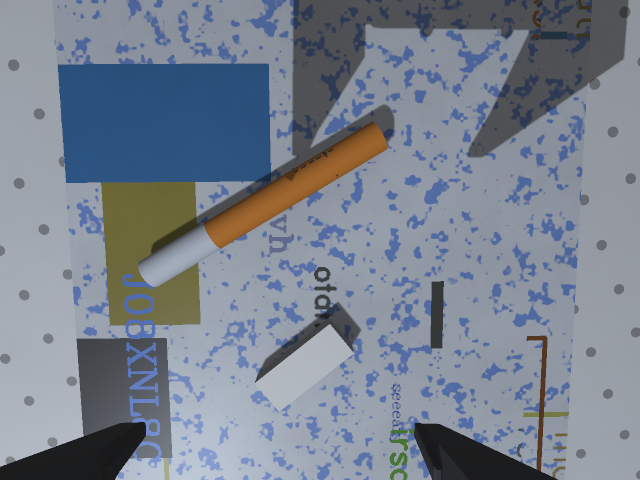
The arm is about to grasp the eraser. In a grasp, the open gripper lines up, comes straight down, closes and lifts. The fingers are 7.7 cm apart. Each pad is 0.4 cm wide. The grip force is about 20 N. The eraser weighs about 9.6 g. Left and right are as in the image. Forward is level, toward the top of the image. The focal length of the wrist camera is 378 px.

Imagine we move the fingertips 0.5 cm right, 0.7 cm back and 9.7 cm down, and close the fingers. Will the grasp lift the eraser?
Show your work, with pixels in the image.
Open fingertips: (235, 335) and (376, 335)
Their height above the table: 0.5 cm
Way in: clear.
The fingers overlap it by 0.7 cm from their tips.
They meet a corner or a slope.
That's too steep for friction to hold.
Answer: No.
